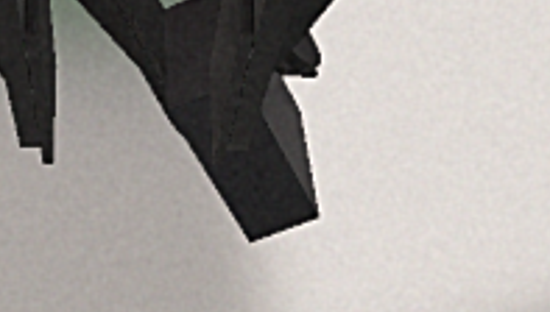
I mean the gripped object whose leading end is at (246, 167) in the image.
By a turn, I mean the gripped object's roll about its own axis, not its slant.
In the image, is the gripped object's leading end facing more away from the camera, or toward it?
toward
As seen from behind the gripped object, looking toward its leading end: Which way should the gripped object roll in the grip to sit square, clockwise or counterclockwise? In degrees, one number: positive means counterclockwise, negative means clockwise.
-17
